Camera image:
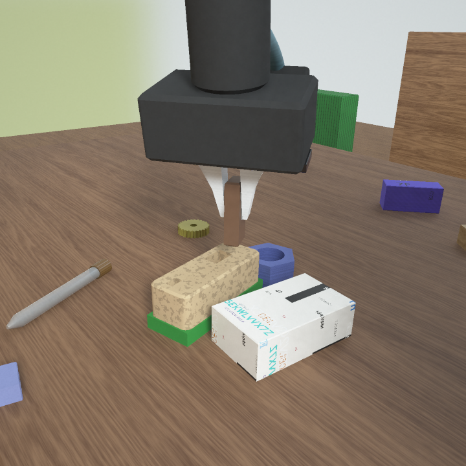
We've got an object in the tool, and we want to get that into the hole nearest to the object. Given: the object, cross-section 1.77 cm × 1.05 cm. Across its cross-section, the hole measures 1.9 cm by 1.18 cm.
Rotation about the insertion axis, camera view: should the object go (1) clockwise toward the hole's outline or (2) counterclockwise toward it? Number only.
1
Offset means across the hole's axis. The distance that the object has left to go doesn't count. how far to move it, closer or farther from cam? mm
farther, 3.5 mm
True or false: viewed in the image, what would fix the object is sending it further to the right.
False
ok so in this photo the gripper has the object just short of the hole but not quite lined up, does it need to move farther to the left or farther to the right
farther to the left
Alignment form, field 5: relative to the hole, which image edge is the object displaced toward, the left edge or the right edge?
Right edge
